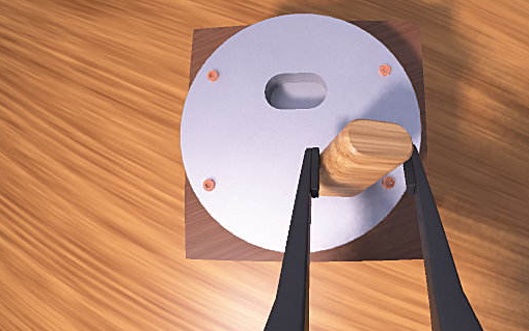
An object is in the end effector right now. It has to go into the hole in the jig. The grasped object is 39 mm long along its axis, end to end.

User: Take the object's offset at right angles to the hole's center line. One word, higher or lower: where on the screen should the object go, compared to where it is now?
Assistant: higher
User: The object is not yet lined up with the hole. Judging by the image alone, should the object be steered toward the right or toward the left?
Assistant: Toward the left
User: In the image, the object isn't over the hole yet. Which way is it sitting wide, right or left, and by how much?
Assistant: Right, 16.3 mm
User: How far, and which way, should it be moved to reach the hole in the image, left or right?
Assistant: 16.3 mm left
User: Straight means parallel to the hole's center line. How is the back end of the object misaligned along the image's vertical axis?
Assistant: Tilted up
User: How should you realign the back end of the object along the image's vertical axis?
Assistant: Tilt it down
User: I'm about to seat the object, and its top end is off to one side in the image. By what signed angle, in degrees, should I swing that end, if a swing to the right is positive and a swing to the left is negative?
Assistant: -24°
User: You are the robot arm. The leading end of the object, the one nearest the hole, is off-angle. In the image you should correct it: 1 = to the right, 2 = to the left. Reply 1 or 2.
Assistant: 1
